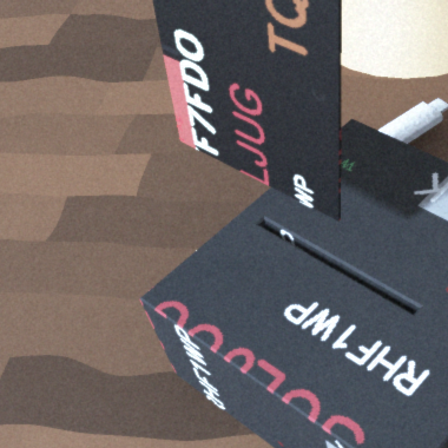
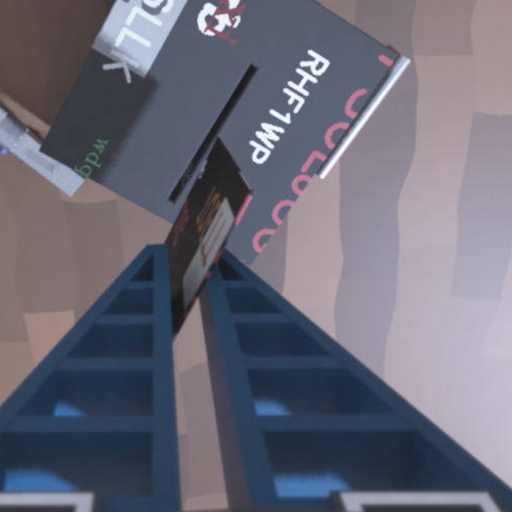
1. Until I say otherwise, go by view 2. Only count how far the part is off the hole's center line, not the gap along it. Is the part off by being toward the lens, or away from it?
Away from the lens, 17 mm.

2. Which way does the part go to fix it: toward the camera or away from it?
Toward the camera, 17 mm.

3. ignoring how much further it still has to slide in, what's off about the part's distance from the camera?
it's too far

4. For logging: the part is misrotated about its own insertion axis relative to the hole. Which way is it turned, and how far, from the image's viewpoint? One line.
counterclockwise 5 degrees

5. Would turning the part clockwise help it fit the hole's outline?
Yes.

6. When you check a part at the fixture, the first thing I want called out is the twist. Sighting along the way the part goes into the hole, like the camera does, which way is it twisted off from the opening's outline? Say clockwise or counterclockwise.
counterclockwise

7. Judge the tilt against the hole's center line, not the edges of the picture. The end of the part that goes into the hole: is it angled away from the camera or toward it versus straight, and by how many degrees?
Away from the camera, 6°

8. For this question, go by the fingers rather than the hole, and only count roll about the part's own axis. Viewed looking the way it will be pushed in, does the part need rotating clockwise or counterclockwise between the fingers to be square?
counterclockwise

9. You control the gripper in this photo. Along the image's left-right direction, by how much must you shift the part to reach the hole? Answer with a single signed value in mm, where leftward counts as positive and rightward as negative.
-16 mm
